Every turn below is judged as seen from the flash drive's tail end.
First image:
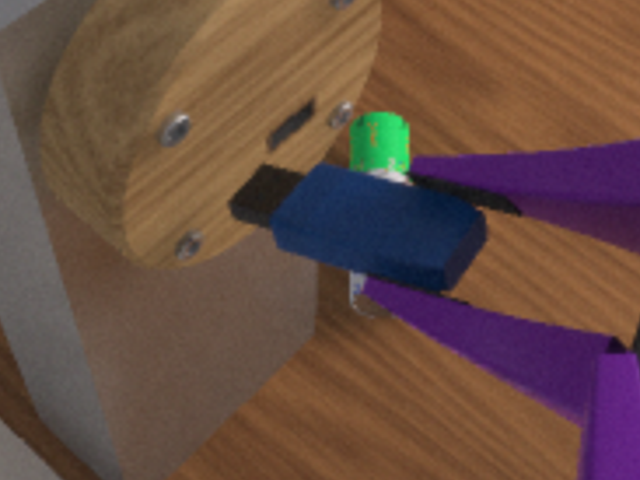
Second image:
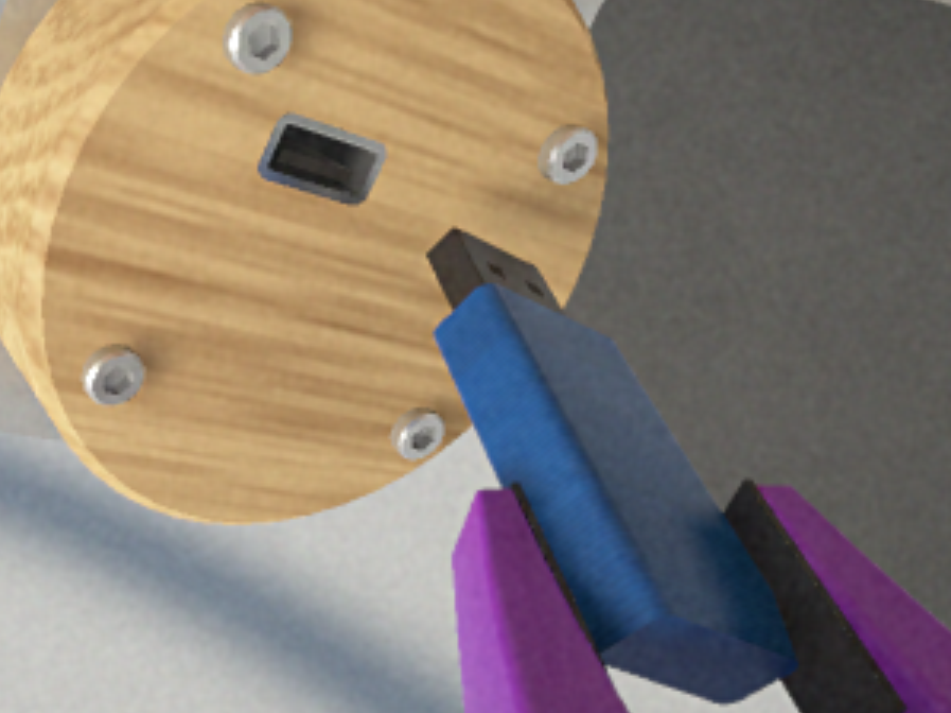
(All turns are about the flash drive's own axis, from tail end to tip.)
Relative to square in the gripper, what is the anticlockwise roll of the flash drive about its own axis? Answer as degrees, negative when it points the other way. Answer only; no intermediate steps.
-29
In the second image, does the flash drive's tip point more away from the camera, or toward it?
away
